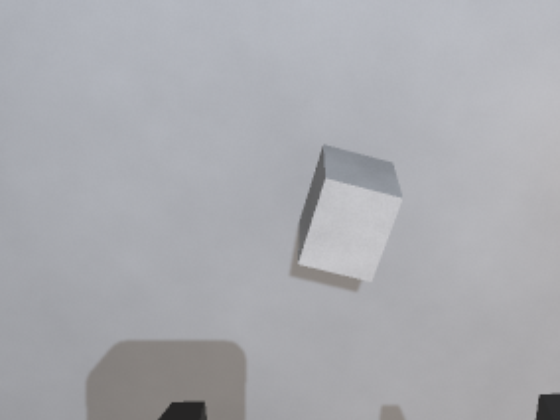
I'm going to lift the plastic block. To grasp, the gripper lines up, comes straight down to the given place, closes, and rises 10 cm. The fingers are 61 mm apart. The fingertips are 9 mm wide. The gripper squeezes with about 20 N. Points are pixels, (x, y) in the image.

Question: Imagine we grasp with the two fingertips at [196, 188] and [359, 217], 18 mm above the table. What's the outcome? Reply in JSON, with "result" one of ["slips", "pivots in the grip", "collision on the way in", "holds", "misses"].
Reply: {"result": "collision on the way in"}
